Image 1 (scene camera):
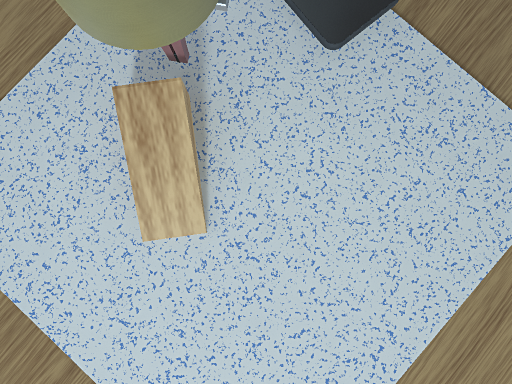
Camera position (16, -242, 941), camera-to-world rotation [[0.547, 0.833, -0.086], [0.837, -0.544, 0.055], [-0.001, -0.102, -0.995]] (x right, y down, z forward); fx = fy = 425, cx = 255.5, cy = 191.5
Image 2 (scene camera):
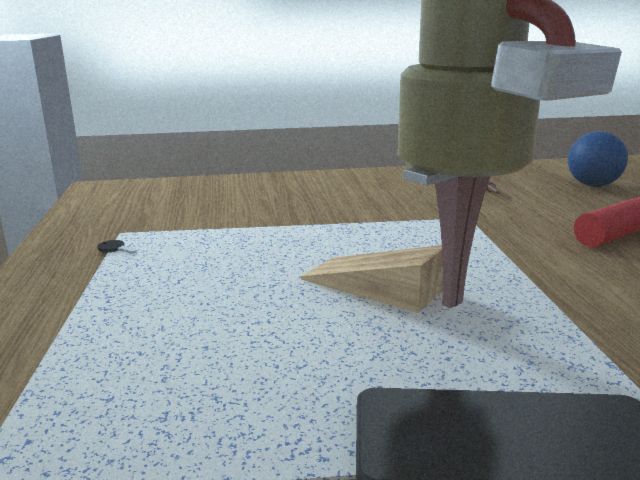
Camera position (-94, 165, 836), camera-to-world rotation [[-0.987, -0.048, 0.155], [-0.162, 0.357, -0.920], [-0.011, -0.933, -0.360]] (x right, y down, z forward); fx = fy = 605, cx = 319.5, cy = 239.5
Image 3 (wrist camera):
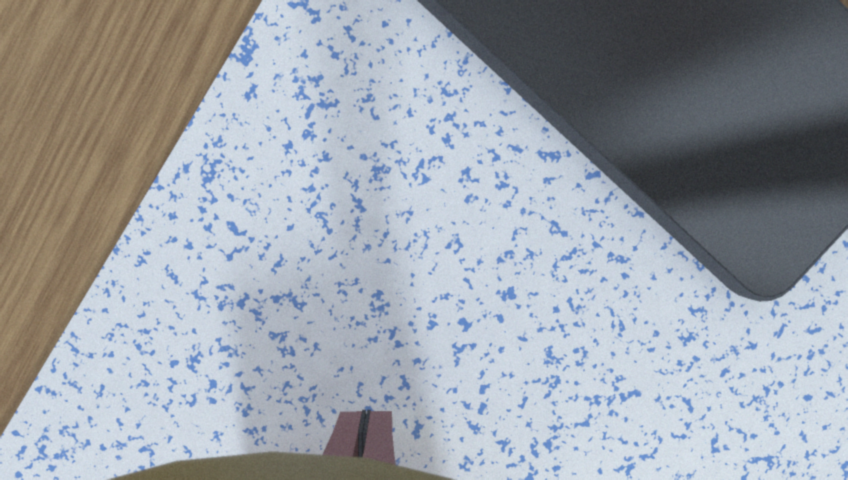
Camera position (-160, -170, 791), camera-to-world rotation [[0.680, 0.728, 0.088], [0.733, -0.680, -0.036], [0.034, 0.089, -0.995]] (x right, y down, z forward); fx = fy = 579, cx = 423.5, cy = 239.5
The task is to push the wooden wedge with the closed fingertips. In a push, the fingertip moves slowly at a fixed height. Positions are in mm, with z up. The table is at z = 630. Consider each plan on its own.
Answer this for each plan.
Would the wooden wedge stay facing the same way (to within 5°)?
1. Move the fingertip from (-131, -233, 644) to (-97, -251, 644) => Yes.
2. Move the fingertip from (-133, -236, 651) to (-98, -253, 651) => Yes.
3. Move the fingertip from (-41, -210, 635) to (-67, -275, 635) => No.
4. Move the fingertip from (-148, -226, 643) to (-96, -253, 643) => Yes.
